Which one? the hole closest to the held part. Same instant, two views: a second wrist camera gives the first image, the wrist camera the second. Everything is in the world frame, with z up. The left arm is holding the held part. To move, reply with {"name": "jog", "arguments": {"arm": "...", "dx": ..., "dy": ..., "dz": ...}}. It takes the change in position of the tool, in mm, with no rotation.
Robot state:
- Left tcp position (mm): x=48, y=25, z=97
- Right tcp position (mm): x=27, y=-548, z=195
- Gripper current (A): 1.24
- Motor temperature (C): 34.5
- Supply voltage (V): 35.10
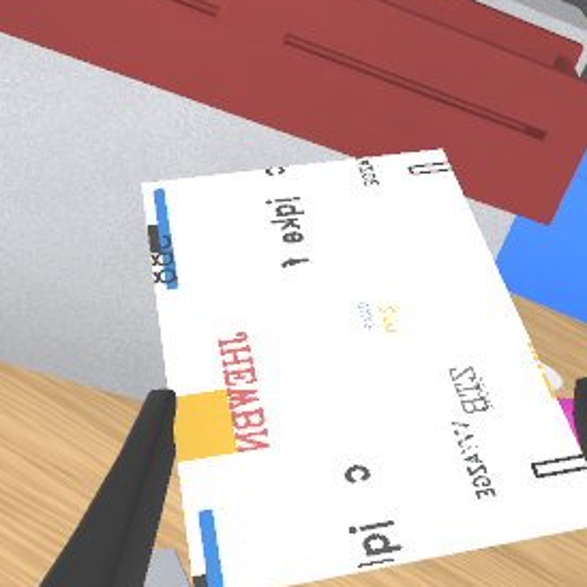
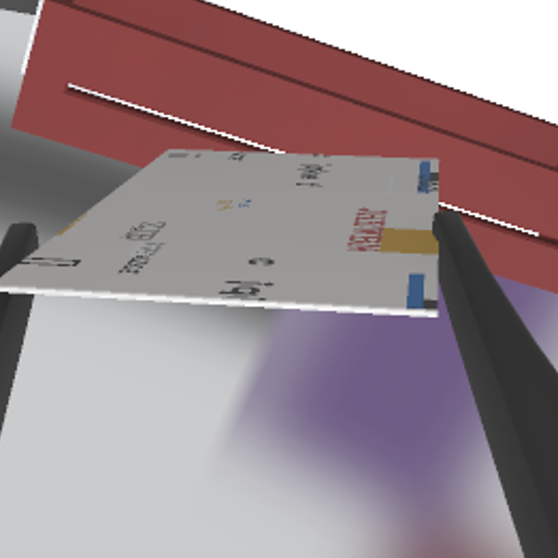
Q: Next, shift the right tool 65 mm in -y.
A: {"name": "jog", "arguments": {"arm": "right", "dx": 0, "dy": -65, "dz": 0}}
